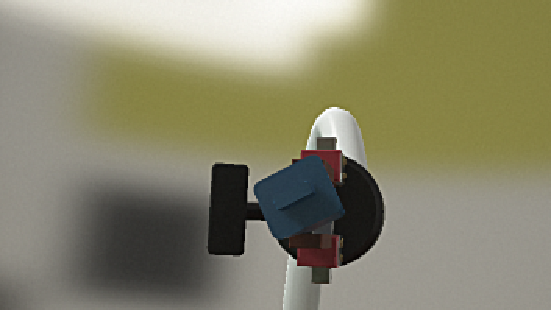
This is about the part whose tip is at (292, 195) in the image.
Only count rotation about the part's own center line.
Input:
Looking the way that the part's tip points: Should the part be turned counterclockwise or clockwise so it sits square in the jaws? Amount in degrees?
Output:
Counterclockwise, 27°
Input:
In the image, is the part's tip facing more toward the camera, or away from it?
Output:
Toward
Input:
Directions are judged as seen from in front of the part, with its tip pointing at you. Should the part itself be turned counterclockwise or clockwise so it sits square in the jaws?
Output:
Clockwise
